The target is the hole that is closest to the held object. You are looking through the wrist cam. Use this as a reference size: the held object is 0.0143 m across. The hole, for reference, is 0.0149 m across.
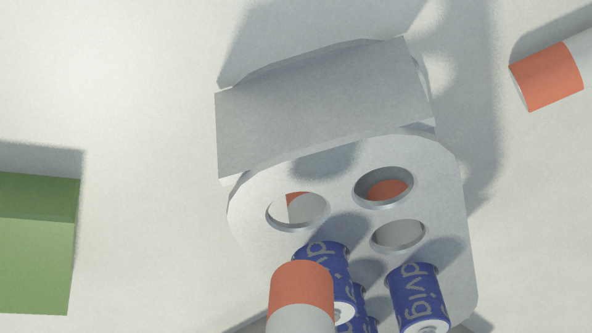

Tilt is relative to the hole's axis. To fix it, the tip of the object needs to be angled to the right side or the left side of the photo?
It needs to be angled to the left side.
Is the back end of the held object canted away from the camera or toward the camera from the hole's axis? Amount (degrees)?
Toward, 20°
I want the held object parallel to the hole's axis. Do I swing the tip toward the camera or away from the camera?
Toward
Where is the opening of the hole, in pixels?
(298, 212)
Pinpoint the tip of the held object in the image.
(301, 283)
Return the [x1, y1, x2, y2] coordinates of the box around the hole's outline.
[268, 193, 327, 230]
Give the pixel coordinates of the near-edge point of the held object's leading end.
(299, 258)
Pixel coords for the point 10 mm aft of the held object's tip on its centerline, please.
(300, 313)
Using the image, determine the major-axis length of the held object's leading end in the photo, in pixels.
63 px
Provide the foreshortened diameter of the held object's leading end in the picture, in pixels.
49 px
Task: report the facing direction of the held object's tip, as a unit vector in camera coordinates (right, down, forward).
[0.03, -0.48, 0.87]
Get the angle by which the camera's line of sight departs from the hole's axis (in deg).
52°
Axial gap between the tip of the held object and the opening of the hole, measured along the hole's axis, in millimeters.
20.2 mm
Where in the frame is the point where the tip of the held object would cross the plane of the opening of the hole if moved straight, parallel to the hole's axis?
(291, 213)
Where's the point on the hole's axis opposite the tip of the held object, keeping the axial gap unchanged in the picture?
(308, 282)
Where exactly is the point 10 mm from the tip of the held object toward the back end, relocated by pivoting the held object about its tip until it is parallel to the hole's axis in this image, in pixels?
(307, 323)
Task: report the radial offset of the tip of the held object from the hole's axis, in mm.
1.6 mm
